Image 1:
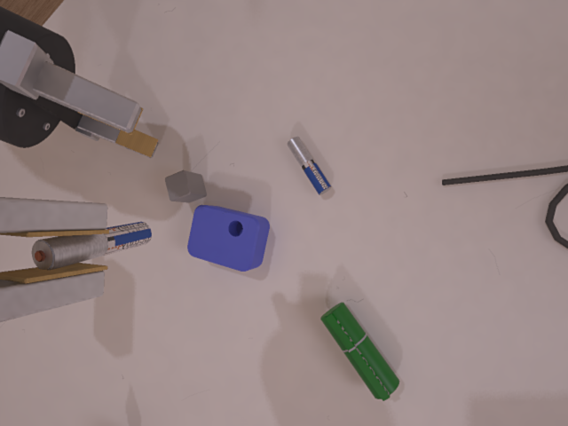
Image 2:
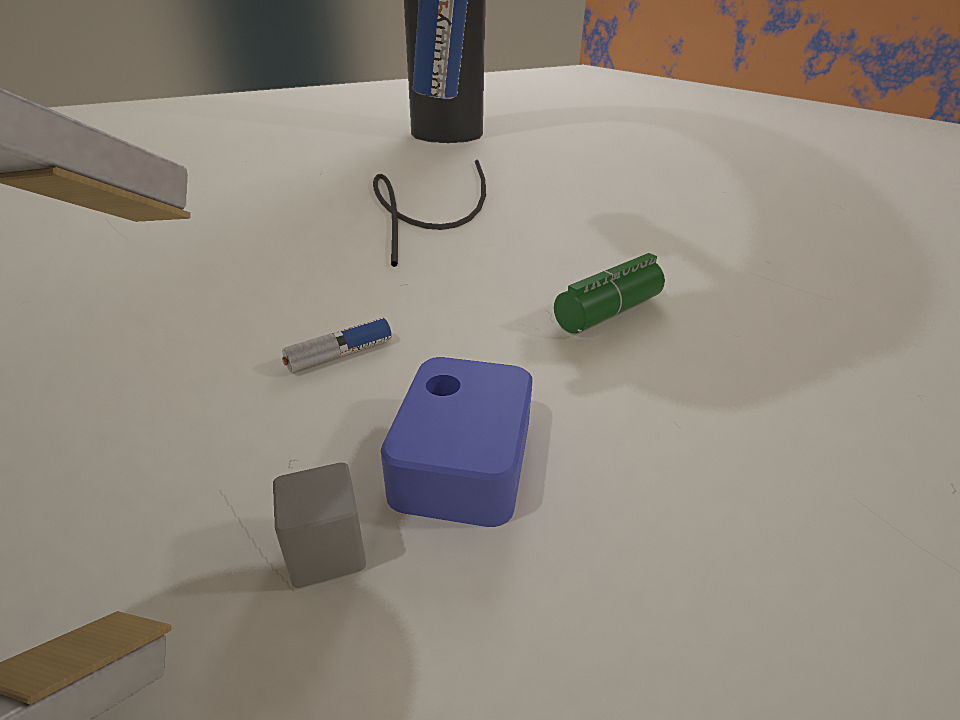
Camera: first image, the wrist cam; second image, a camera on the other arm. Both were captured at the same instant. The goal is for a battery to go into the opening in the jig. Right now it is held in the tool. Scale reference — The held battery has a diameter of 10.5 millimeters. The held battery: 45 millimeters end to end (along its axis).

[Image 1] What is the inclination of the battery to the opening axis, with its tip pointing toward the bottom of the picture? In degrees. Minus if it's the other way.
-7

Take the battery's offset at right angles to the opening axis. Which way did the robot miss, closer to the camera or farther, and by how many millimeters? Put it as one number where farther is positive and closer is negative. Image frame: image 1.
+1 mm

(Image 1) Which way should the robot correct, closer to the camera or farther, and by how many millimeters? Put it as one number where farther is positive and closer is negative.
-1 mm
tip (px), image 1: (142, 233)
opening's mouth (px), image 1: (235, 228)
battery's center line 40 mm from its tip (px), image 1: (54, 252)
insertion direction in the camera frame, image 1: [0.32, 0.02, 0.95]
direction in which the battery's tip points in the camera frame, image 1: [0.32, -0.11, 0.94]
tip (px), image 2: (434, 93)
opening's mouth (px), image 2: (443, 385)
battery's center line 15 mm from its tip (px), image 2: (441, 19)
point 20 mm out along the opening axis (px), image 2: (441, 333)
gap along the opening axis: 87 mm
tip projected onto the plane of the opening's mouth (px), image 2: (443, 387)
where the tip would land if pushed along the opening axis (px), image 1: (234, 228)

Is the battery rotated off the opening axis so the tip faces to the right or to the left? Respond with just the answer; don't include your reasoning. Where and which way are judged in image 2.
left

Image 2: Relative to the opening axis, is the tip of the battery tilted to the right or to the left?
left
